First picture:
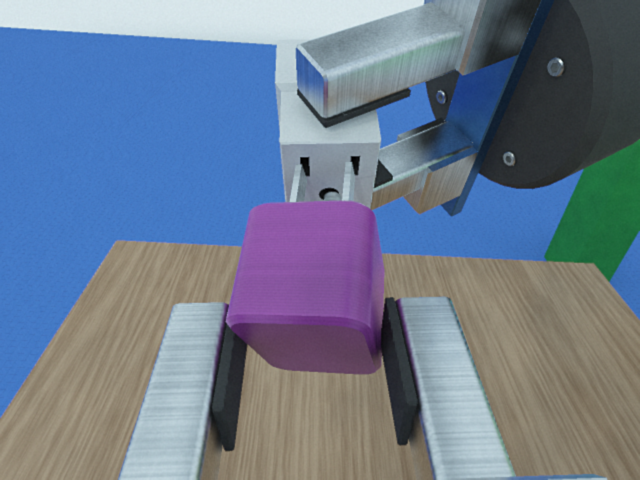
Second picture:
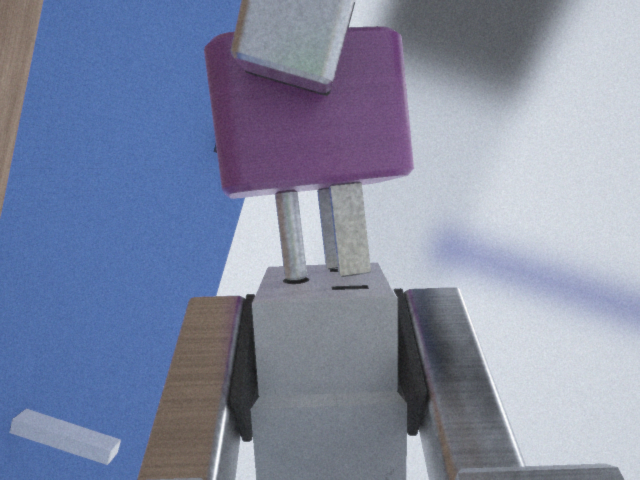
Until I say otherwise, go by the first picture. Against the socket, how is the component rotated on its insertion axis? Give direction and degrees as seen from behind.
Anticlockwise 11°
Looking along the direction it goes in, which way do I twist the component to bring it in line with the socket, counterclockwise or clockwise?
Twist it 11° clockwise.
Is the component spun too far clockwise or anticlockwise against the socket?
anticlockwise
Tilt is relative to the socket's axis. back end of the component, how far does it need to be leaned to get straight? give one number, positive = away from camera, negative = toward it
-4°
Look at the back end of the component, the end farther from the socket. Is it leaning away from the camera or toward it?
Away
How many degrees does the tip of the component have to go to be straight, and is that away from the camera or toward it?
4°, away from the camera
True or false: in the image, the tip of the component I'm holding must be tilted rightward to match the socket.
False
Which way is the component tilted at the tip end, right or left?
Right
